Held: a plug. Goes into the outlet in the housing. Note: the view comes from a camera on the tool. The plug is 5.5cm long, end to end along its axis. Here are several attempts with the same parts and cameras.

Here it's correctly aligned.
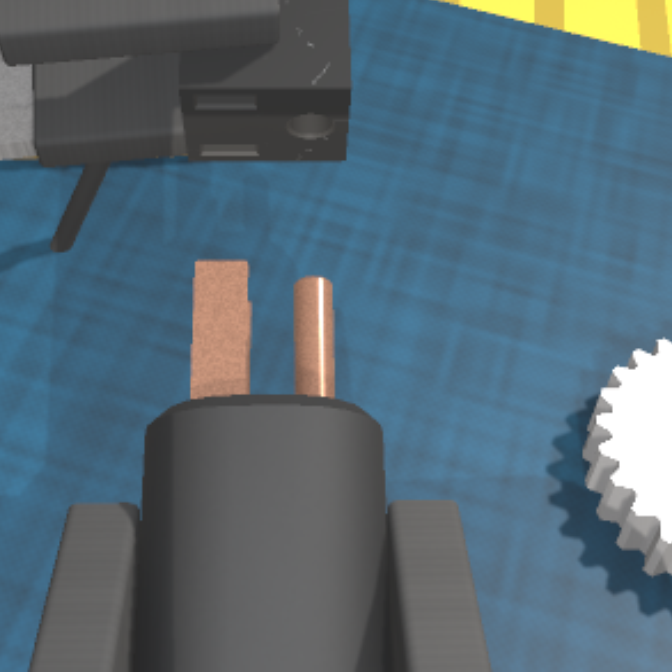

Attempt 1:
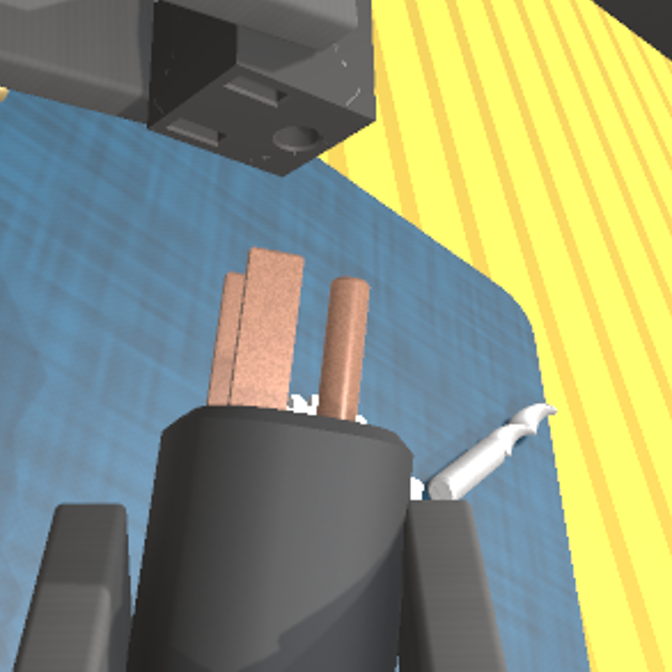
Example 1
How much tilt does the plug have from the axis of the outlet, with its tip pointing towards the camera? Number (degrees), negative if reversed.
+8
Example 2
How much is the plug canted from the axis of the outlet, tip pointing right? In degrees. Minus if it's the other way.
+7
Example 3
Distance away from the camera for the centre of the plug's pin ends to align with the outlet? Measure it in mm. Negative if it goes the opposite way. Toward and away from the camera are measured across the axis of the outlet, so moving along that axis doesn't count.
-1.5

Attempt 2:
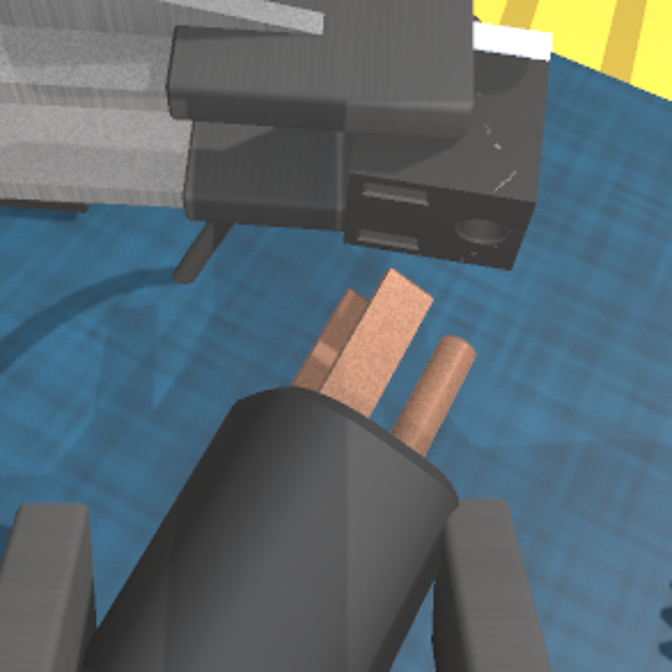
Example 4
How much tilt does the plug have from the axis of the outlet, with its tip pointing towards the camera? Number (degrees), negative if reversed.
-1
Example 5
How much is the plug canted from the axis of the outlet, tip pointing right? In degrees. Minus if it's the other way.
+19
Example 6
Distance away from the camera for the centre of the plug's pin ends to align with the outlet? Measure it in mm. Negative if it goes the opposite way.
-6.5

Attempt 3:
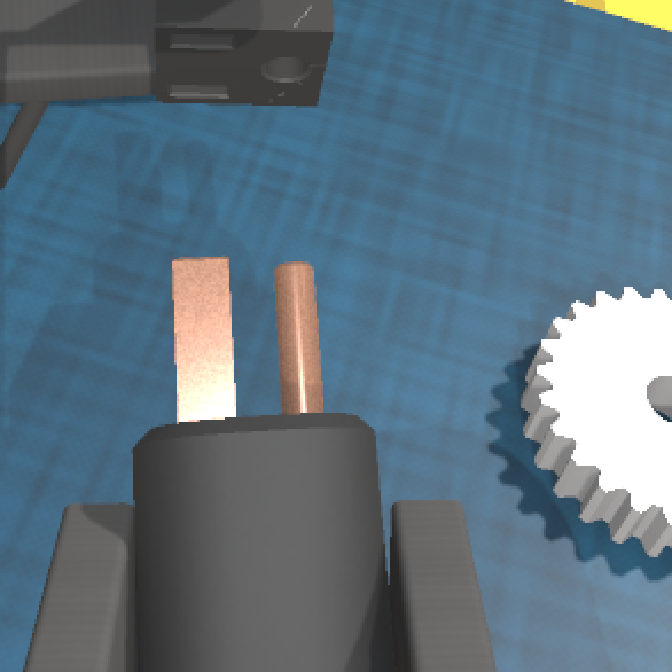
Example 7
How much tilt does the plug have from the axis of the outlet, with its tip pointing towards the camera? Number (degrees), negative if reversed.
+9
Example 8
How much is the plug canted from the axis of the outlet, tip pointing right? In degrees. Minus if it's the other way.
-3
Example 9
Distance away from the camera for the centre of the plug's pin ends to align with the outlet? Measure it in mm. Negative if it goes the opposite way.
0.0
